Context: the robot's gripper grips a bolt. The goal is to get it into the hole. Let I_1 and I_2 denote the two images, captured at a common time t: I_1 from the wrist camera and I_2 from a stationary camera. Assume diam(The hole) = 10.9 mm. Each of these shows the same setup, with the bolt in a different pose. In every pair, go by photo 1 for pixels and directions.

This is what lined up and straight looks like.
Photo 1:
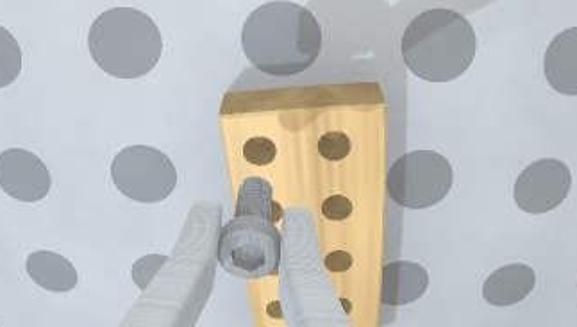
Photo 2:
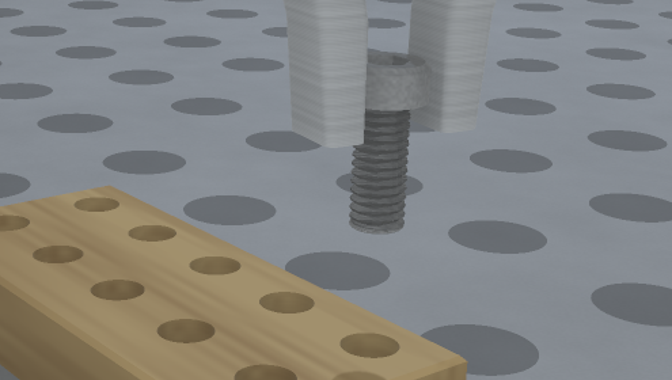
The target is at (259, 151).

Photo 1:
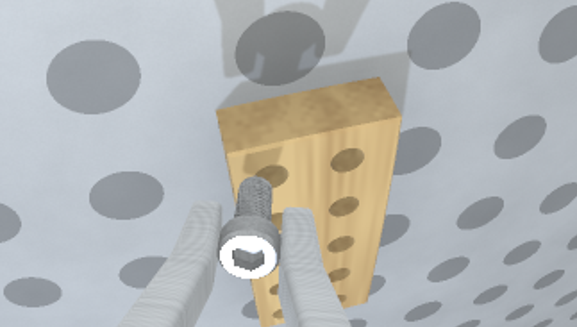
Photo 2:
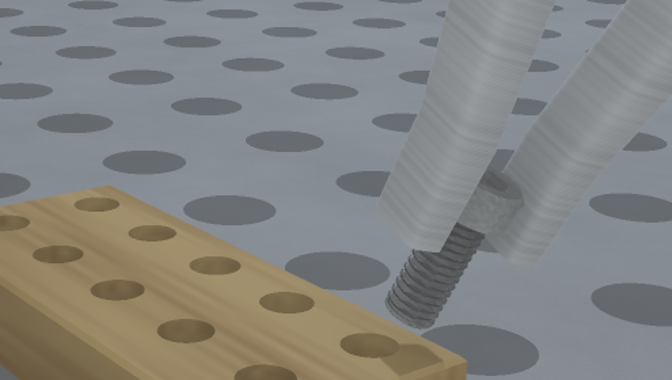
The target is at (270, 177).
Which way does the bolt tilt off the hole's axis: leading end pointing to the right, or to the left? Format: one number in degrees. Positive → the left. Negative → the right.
-11
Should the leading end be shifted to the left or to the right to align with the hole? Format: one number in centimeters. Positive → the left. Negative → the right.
-0.53
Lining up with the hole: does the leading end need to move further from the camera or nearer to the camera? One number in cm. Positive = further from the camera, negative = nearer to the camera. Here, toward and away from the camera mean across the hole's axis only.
0.41
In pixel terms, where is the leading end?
(255, 190)
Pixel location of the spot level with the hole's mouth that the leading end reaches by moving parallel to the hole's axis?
(251, 174)
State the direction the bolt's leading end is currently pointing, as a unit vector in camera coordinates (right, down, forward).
[0.11, -0.62, 0.78]

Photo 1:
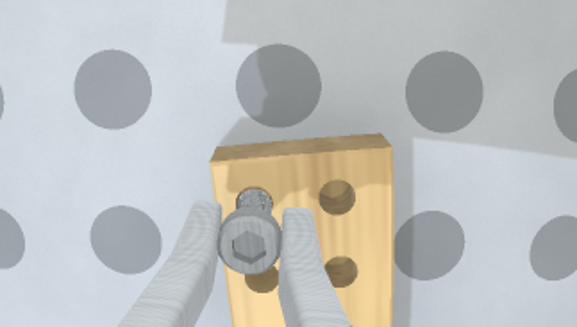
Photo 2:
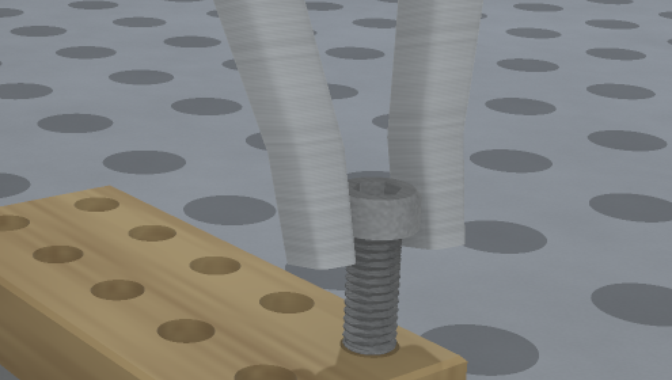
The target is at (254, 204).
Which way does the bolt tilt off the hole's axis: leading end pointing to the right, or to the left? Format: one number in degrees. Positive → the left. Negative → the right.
0
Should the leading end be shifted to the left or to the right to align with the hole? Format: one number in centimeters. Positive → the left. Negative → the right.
0.01
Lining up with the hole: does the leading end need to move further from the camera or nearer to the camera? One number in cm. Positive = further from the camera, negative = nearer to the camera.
0.01
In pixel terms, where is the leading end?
(254, 204)
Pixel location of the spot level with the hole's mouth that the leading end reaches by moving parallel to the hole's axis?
(254, 204)
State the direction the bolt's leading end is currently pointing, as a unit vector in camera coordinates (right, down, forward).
[0.11, -0.41, 0.91]

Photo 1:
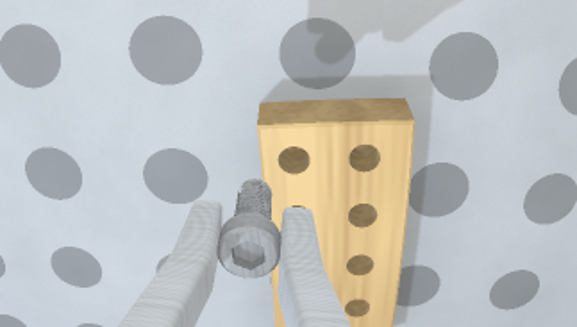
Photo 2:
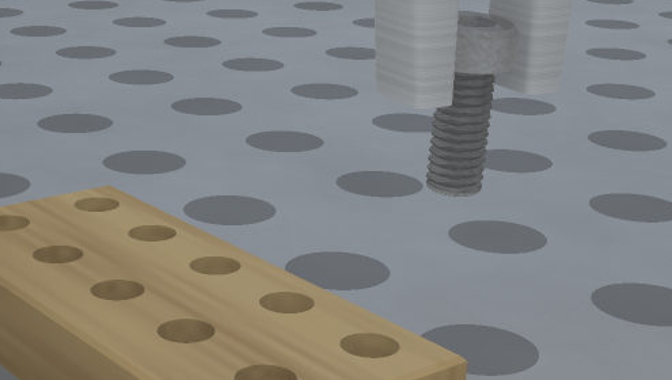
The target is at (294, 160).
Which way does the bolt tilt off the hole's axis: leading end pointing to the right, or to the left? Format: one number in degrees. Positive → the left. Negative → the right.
0
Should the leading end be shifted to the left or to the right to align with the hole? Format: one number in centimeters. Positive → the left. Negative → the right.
-1.16
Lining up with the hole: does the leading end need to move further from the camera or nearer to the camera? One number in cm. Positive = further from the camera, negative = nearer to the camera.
0.63
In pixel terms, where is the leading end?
(255, 193)
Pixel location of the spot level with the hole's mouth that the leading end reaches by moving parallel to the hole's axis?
(260, 142)
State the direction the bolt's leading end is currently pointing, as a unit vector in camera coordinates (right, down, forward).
[0.11, -0.57, 0.81]

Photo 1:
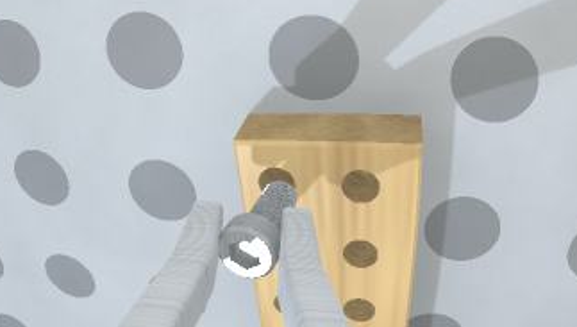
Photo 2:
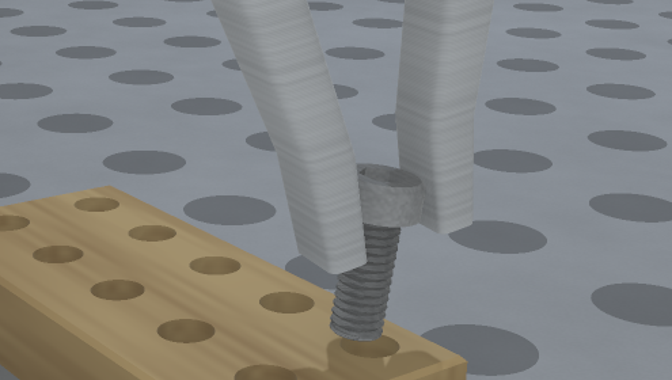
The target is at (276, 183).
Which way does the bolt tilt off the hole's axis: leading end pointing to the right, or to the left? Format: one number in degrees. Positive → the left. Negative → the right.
-7
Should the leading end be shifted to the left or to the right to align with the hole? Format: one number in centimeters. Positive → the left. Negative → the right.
0.24
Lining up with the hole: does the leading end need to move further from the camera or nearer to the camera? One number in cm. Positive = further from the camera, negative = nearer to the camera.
-0.13
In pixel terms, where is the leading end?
(281, 195)
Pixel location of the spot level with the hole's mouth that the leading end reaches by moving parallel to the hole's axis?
(283, 190)
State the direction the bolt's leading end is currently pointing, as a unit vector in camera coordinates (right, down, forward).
[0.39, -0.55, 0.74]

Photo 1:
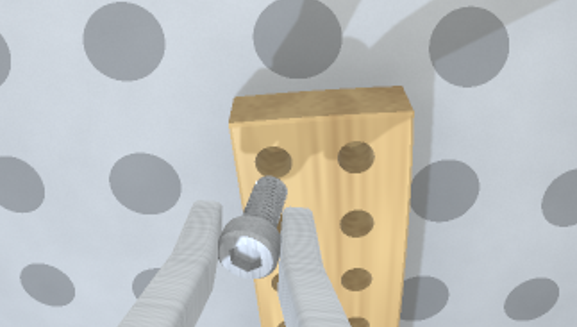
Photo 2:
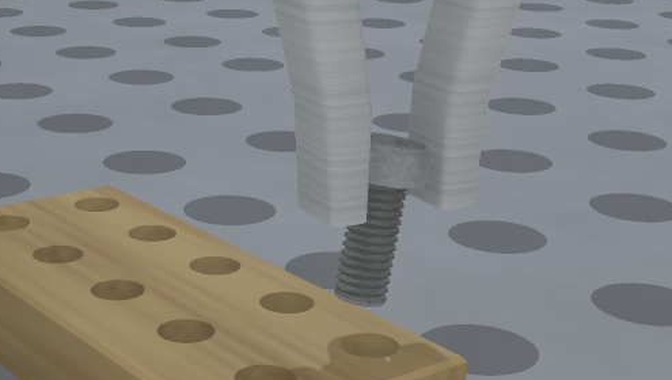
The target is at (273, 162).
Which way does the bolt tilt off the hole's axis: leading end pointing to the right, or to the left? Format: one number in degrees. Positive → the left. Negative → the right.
-10
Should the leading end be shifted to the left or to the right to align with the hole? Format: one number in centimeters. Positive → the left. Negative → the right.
-0.03
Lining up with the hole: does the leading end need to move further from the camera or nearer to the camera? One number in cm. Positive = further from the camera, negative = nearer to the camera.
-0.46
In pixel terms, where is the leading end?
(270, 189)
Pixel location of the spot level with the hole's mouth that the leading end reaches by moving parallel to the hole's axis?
(271, 176)
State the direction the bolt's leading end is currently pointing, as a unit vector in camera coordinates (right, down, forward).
[0.28, -0.62, 0.73]
